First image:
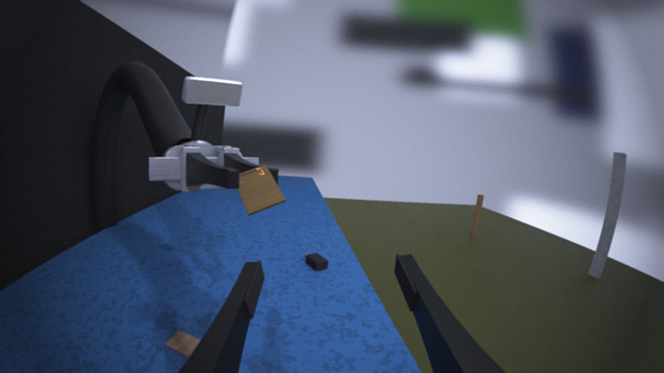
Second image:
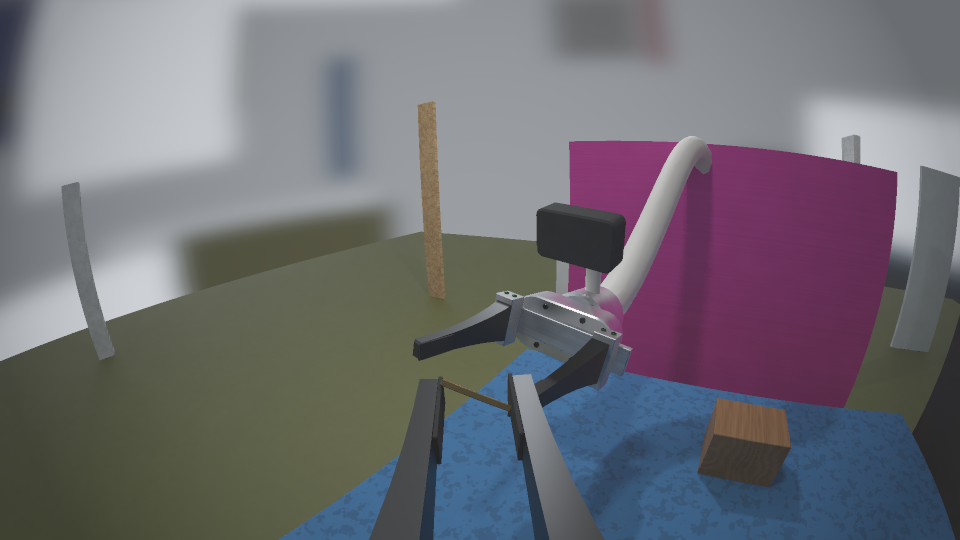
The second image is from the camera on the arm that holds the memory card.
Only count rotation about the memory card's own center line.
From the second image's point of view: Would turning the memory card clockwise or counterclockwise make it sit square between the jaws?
Counterclockwise

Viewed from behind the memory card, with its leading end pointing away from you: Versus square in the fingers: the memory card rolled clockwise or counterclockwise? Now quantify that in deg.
24 degrees clockwise
